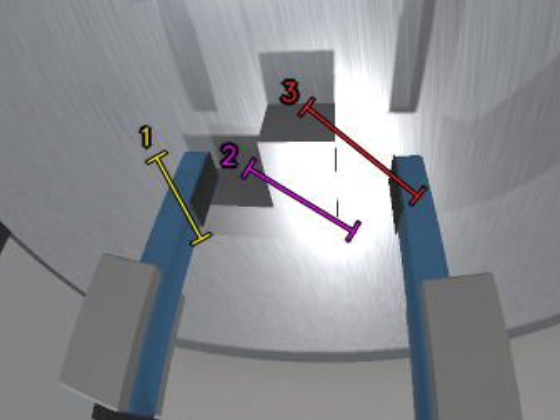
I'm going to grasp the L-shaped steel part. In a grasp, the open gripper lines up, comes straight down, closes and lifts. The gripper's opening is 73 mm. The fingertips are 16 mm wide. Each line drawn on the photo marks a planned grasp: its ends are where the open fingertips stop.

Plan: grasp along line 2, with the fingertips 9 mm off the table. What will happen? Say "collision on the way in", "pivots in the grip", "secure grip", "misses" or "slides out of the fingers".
secure grip
